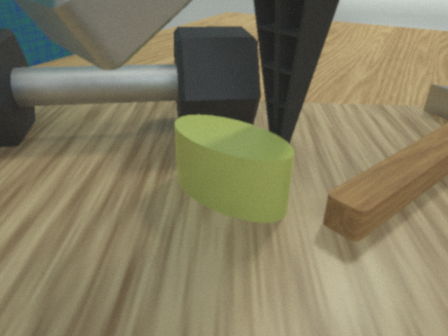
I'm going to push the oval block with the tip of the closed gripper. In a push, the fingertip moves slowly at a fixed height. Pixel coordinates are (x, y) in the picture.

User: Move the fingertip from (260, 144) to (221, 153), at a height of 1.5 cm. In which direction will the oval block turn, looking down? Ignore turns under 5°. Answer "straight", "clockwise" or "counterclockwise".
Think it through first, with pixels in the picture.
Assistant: In the picture, it goes mostly left.
The center of mass is at (229, 164).
The push's line passes above the center of mass.
Pushing left, above the center of mass, turns it counterclockwise.
Answer: counterclockwise
